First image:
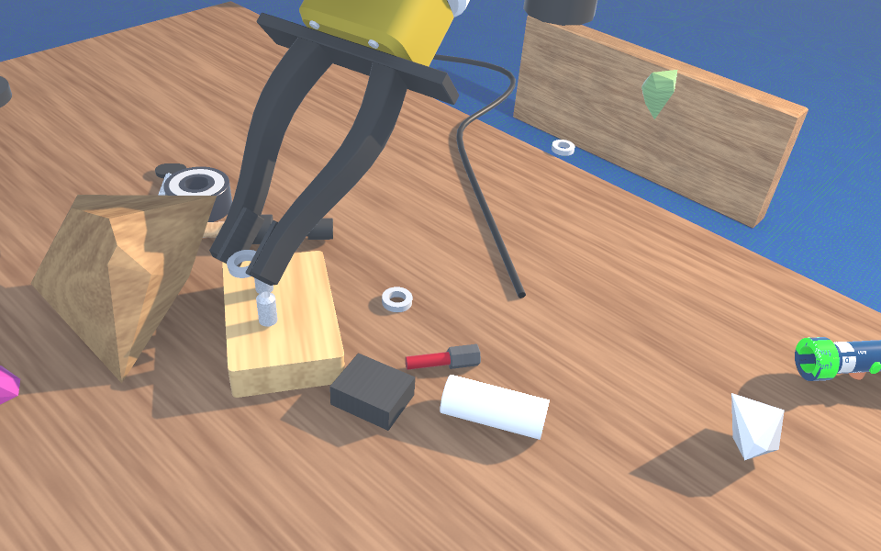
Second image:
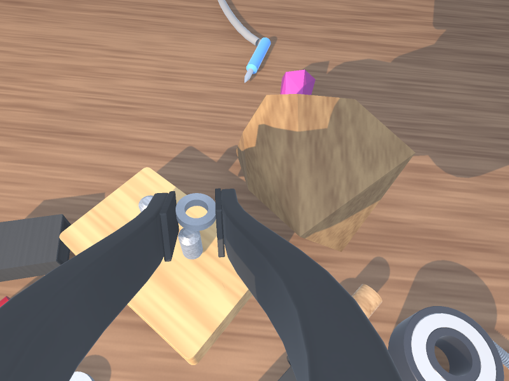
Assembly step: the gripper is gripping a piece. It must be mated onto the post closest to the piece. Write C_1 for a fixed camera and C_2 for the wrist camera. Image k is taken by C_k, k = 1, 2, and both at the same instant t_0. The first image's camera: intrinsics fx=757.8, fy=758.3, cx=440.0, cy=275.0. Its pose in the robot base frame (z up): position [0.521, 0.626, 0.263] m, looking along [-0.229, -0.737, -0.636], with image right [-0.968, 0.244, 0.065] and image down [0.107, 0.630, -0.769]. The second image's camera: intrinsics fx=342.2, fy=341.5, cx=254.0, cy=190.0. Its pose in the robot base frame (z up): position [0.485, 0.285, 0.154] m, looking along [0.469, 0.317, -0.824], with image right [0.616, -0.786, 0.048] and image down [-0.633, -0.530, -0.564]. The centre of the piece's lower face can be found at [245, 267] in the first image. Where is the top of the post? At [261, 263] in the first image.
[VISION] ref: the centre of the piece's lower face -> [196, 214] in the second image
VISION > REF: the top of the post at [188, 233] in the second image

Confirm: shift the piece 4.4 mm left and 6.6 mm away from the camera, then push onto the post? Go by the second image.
No. That move goes the wrong way. Tilt the piece's top 5.0° left and 5.1° towards the camera, pivoting on its leading end. Shift the piece 4.4 mm left and 6.6 mm towards the camera. Then guide it straight on.
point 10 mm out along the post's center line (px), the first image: [260, 246]
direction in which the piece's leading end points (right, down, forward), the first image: [0.05, 0.74, 0.67]
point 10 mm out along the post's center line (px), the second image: [185, 220]
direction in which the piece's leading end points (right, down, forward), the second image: [-0.11, 0.65, 0.75]
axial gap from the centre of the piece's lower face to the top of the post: 1.1 mm
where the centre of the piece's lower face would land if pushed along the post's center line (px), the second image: [196, 216]
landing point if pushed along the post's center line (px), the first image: [246, 269]
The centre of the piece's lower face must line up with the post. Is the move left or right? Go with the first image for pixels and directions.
right
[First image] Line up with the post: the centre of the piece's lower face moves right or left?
right
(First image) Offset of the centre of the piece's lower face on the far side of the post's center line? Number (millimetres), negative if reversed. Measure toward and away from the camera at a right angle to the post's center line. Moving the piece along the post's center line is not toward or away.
-2.7
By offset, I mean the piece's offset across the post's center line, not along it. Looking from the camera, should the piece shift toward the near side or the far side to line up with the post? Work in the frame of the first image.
Far side
